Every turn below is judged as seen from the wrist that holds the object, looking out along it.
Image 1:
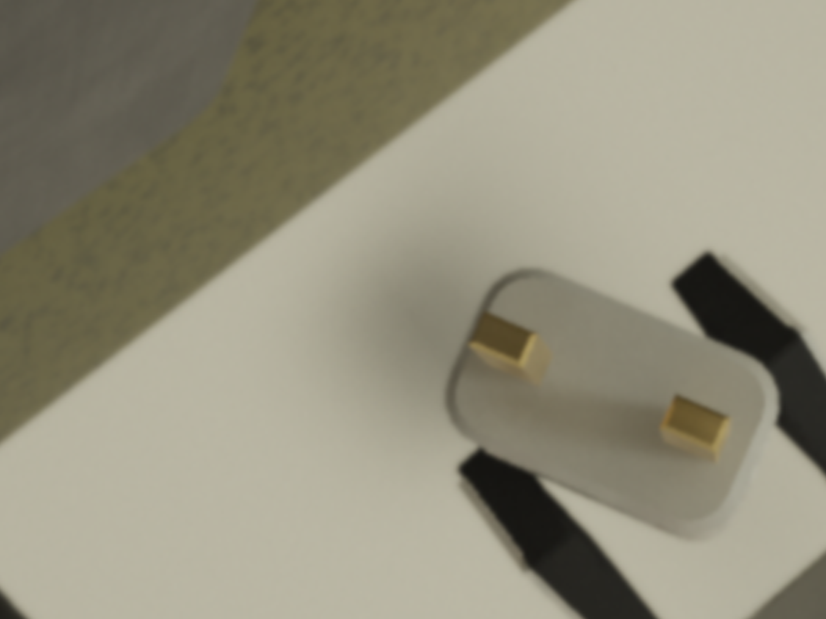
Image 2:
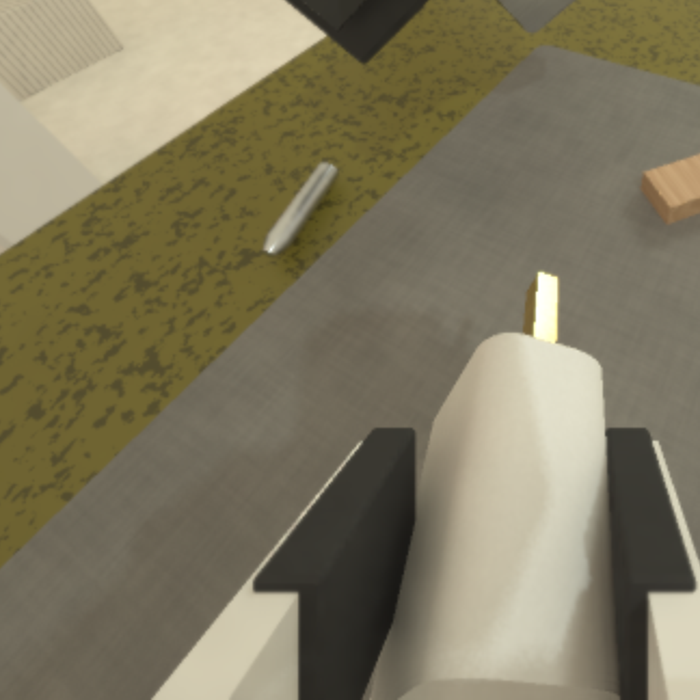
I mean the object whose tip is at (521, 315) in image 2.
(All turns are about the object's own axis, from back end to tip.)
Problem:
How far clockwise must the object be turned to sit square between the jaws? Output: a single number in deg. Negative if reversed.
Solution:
-25.4
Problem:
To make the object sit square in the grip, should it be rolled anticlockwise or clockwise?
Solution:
Anticlockwise
